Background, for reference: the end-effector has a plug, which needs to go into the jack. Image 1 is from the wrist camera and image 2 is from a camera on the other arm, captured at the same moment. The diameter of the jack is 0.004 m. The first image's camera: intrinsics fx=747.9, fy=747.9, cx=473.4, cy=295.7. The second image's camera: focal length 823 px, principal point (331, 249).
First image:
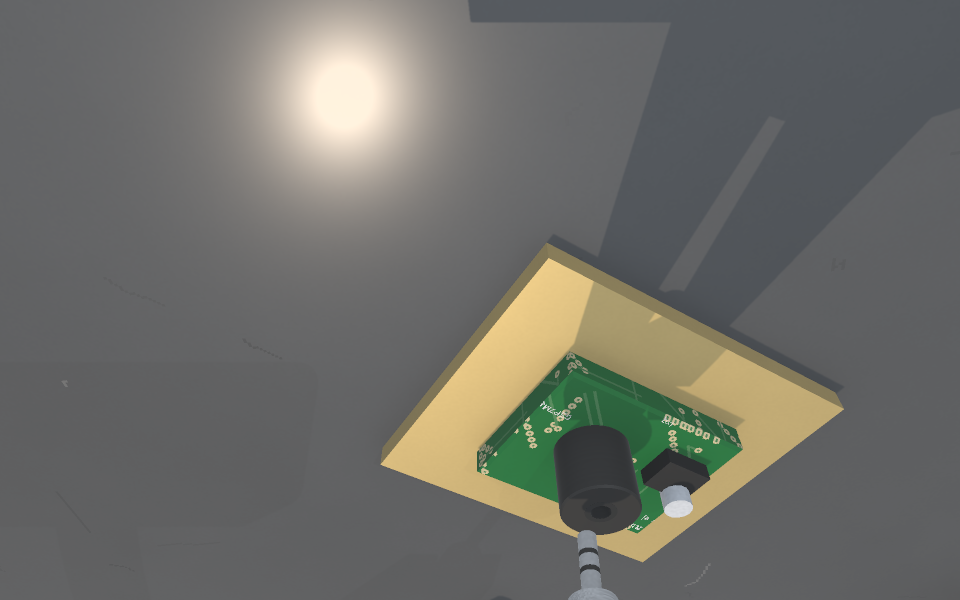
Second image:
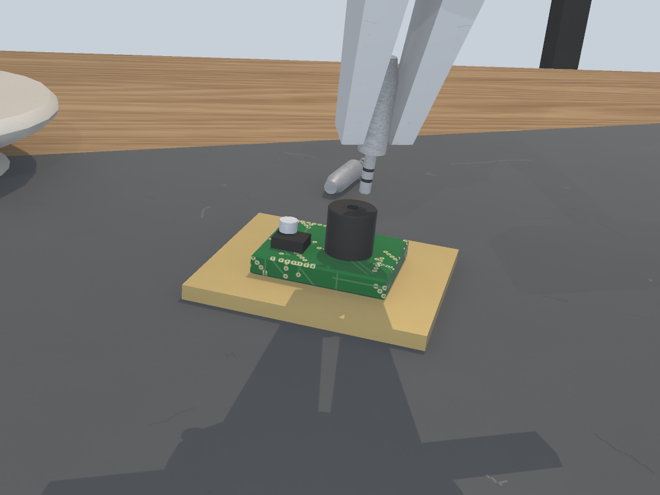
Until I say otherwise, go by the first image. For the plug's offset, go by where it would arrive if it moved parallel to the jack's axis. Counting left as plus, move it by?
-3 mm
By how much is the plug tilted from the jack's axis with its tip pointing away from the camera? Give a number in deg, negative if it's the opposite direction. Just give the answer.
3
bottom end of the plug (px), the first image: (586, 534)
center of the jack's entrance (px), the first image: (601, 512)
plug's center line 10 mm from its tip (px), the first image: (591, 581)
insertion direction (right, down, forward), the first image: [0.00, -0.62, 0.79]
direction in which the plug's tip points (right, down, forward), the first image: [0.05, -0.58, 0.82]
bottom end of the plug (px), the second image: (364, 193)
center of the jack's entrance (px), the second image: (352, 207)
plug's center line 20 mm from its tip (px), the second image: (374, 132)
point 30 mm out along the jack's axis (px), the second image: (362, 114)
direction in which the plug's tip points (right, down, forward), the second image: [-0.14, 0.89, 0.43]
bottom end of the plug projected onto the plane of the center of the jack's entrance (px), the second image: (362, 207)
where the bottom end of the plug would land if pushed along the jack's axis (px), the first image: (583, 512)
